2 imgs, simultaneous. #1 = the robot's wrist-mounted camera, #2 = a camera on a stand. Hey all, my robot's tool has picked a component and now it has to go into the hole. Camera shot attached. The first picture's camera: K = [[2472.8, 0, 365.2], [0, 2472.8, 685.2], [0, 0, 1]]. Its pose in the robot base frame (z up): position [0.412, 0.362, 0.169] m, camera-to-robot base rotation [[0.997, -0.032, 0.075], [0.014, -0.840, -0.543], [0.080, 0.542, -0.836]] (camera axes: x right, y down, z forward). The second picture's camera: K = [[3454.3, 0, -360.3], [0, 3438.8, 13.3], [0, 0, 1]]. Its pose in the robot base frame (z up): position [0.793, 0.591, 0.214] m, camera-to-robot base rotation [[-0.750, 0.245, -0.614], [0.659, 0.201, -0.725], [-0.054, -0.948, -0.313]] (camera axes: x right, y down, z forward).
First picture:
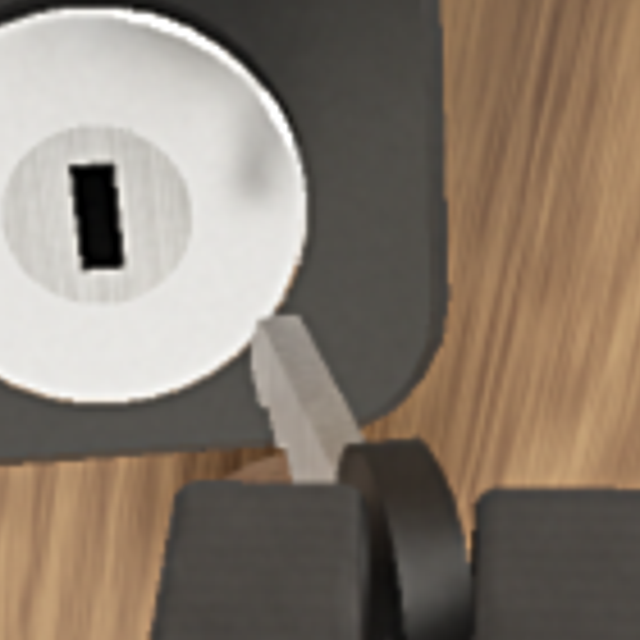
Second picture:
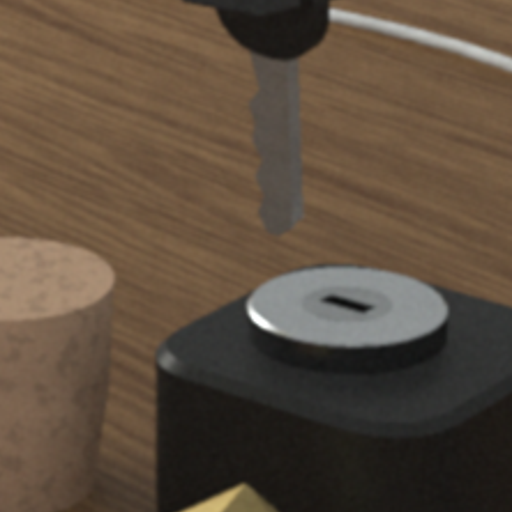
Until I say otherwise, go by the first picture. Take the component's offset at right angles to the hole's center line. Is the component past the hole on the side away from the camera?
Yes

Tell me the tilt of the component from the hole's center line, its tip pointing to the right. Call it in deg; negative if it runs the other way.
-7.6

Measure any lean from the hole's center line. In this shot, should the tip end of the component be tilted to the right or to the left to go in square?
It should be tilted to the right.

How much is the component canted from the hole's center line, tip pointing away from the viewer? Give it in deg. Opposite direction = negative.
+3.5

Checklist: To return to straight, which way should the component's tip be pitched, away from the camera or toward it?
The tip should be pitched 3.5° toward the camera.

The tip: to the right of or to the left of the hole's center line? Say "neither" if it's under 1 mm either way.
right
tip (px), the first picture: (271, 352)
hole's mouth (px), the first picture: (97, 216)
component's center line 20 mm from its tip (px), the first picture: (331, 475)
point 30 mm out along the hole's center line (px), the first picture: (92, 409)
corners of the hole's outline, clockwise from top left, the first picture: (68, 164), (115, 161), (126, 267), (80, 271)
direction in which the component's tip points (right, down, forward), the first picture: [-0.21, -0.48, 0.85]
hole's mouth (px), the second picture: (347, 304)
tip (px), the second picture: (278, 230)
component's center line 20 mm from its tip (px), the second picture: (274, 111)
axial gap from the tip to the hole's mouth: 14 mm
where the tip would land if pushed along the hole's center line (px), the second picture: (277, 320)
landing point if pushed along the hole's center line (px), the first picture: (261, 265)

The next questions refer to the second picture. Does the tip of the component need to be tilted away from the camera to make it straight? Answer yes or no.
no

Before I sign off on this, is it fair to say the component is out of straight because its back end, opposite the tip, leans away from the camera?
No

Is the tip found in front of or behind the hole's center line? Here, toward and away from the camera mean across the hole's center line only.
in front

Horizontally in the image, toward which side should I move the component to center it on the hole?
The right.

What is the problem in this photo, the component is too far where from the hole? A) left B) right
A

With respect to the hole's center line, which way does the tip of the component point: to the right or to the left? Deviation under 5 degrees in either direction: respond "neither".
neither
